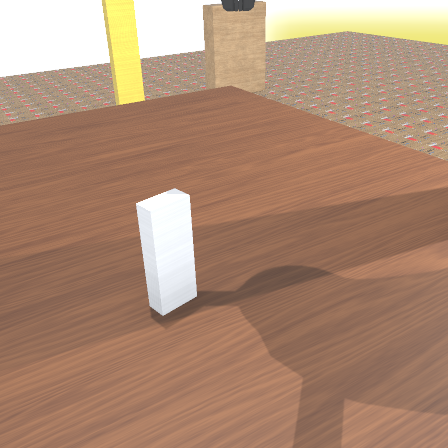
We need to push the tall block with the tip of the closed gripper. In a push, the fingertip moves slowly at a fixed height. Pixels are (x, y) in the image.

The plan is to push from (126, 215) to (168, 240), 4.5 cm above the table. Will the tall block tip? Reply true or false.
true
